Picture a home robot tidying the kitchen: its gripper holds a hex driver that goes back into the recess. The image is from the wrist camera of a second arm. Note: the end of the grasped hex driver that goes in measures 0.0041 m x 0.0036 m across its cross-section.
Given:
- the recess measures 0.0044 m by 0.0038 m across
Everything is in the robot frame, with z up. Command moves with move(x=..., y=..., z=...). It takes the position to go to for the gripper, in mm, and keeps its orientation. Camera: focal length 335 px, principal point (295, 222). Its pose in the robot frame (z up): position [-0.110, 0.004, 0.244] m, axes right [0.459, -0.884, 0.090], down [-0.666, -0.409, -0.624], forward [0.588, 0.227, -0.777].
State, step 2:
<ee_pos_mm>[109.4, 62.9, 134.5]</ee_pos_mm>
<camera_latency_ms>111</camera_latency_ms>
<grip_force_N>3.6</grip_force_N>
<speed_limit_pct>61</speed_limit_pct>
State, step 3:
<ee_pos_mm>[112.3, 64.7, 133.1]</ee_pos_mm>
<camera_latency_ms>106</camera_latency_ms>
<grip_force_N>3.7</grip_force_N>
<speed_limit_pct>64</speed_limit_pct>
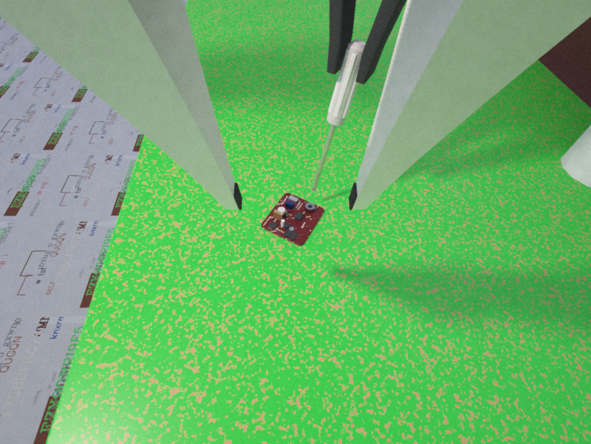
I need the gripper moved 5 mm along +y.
move(x=112.3, y=69.7, z=133.1)

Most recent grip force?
3.7 N
